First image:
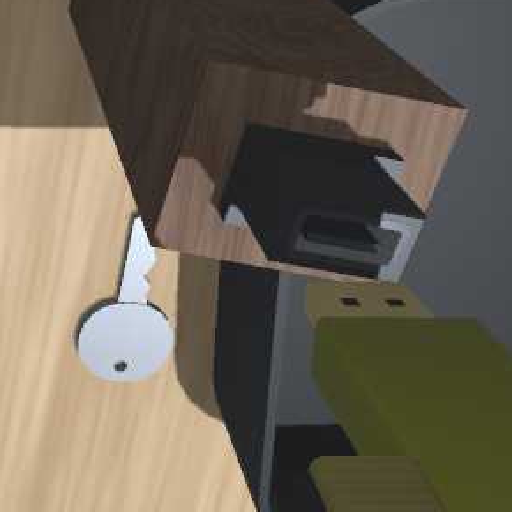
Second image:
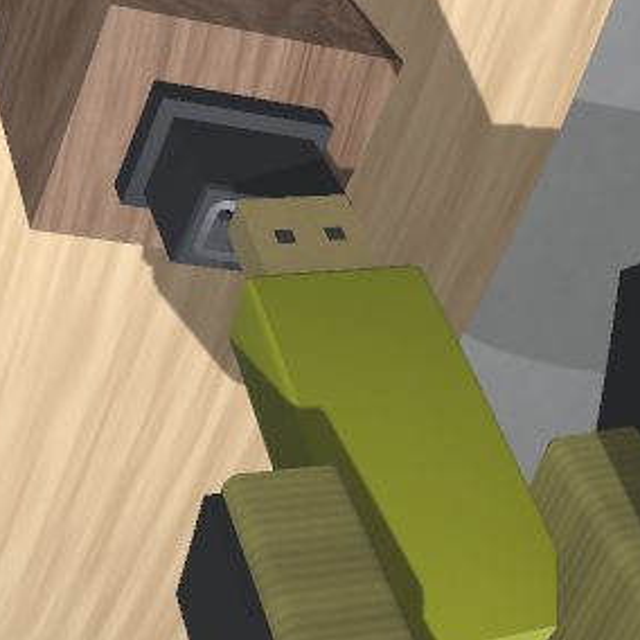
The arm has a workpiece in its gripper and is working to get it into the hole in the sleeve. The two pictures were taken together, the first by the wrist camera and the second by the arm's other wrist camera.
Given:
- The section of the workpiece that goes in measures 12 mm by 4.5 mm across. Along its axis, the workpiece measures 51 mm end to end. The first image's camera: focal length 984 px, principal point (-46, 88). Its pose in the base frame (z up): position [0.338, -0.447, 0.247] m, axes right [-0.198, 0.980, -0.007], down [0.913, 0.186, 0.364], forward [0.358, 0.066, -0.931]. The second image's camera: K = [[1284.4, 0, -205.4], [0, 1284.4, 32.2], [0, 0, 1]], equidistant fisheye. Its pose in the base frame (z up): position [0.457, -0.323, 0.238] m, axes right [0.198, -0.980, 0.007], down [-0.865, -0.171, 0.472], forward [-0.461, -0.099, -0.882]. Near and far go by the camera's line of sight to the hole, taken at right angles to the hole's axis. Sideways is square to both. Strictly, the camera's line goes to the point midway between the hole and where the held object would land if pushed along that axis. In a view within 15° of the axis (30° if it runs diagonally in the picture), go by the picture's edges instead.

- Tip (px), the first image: (352, 297)
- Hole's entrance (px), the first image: (347, 240)
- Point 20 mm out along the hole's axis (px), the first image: (415, 334)
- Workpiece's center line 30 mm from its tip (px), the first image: (469, 443)
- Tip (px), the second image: (286, 212)
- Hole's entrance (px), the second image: (263, 236)
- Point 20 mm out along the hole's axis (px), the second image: (326, 365)
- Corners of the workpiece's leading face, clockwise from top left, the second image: (236, 198), (346, 192), (334, 226), (226, 232)
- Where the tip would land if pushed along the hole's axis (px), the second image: (274, 189)
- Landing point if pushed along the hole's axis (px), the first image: (341, 280)
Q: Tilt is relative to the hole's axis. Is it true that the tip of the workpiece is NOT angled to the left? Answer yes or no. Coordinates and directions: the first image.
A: no
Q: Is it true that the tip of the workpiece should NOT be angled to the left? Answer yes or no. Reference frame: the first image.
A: yes
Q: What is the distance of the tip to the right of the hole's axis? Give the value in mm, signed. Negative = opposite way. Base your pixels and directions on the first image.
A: -3.5
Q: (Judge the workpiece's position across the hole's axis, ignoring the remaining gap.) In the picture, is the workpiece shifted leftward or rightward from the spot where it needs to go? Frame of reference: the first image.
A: It's shifted leftward.
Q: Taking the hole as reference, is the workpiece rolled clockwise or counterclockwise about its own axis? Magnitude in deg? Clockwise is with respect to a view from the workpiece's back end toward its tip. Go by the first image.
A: Counterclockwise, 11°
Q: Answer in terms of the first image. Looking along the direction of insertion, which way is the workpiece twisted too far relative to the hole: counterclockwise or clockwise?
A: counterclockwise
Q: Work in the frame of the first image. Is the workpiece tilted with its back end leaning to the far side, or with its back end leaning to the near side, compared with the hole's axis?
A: Near side
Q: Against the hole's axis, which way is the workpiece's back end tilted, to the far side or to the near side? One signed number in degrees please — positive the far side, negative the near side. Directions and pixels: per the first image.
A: -5
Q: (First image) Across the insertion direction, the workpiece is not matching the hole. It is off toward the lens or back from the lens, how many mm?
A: Back from the lens, 4.7 mm.
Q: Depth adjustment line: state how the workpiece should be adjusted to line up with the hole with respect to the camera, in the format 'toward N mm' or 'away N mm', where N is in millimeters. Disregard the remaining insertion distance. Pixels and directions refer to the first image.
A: toward 4.7 mm
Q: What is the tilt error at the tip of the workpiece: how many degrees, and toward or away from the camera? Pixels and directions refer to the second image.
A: 5° toward the camera
